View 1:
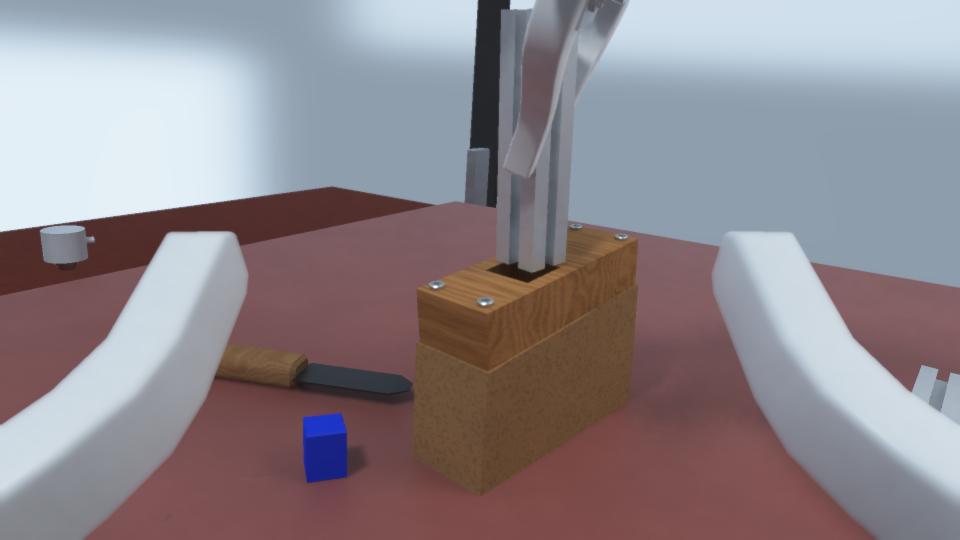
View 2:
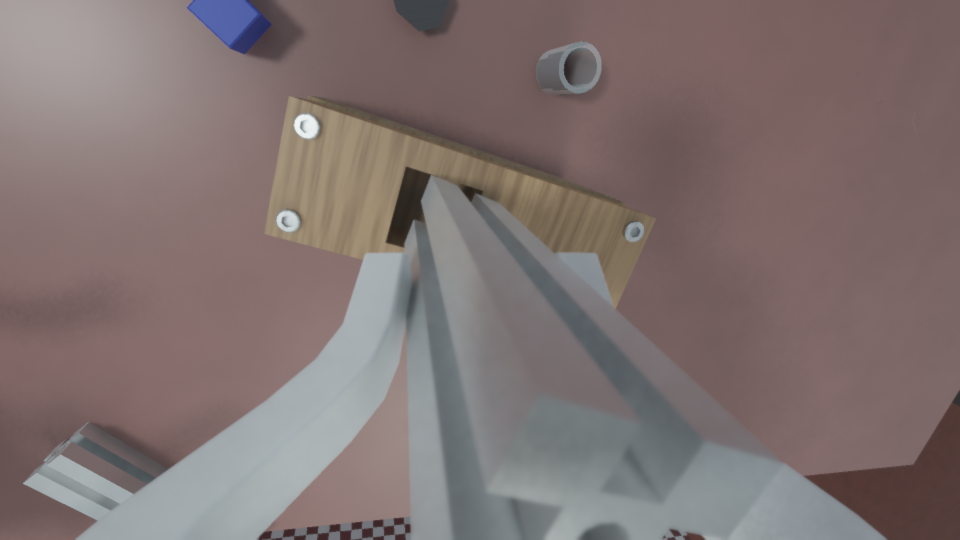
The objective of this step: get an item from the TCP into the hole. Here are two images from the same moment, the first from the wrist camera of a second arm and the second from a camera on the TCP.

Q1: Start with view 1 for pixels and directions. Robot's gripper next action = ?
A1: Turn the item 5° anticlockwise, as seen from its back end. Shift the item 3.1 mm to the left and 4.0 mm toward the viewer. Then slide it straight in.
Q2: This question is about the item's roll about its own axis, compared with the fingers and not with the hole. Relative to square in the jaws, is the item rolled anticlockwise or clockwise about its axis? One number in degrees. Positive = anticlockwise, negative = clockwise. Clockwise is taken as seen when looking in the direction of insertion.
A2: -24
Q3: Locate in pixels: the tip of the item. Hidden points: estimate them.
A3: (530,260)
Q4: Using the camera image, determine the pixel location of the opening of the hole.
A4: (522,268)
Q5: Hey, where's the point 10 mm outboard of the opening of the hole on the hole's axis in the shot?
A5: (522,245)
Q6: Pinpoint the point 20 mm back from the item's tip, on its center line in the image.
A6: (532,213)
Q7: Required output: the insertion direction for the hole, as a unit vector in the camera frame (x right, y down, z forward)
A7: [0.02, 0.93, 0.36]
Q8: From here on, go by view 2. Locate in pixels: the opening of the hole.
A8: (433,216)
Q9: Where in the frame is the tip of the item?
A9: (452,223)
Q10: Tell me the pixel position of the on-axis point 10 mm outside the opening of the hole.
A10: (435,225)
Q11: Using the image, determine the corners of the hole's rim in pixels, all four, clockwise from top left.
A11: (405,166), (483,190), (459,263), (385,242)
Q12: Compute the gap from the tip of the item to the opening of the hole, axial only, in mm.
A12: 1.9 mm
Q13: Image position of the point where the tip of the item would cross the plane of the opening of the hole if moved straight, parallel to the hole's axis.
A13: (451,222)
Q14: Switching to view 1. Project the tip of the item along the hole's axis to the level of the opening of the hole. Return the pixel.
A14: (530,265)
